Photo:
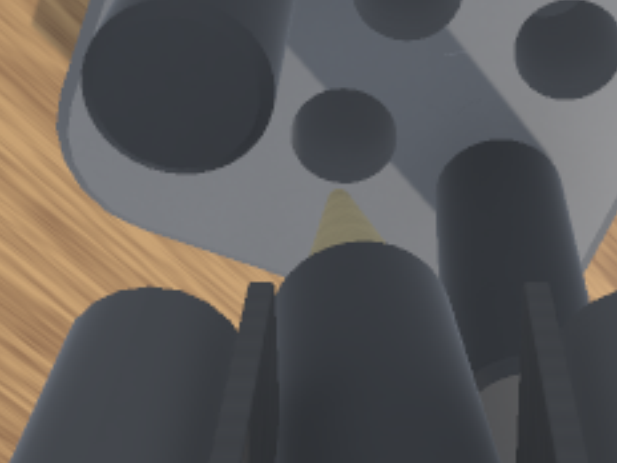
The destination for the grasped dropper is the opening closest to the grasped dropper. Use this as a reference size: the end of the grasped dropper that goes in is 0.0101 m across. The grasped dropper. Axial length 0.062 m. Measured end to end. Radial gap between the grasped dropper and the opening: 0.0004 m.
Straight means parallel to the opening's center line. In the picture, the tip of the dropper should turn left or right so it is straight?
right

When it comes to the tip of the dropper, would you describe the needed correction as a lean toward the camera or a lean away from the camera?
Toward

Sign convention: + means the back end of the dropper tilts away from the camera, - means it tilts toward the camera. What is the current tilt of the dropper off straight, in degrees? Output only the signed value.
-7.4

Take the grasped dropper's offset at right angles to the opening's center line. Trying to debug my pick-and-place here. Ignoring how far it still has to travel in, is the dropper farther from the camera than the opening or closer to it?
Closer

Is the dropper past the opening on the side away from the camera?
No
